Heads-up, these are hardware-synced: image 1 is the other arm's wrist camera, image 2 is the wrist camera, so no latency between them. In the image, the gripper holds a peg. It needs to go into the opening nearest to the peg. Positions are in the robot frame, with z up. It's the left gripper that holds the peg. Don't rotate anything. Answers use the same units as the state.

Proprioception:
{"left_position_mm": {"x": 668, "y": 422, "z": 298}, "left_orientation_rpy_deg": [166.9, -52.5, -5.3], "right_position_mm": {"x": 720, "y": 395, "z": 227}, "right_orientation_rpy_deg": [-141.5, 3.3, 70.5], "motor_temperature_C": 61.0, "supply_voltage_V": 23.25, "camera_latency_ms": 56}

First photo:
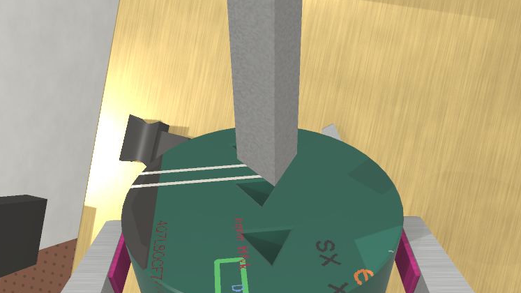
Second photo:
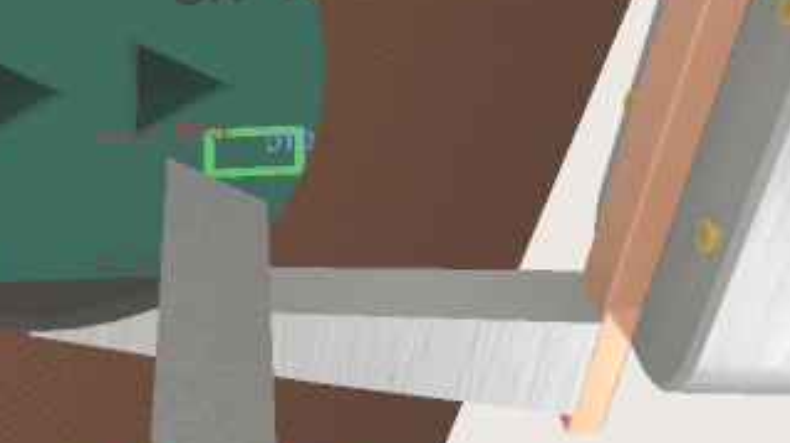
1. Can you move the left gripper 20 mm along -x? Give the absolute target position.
{"x": 648, "y": 422, "z": 298}
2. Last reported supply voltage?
23.25 V
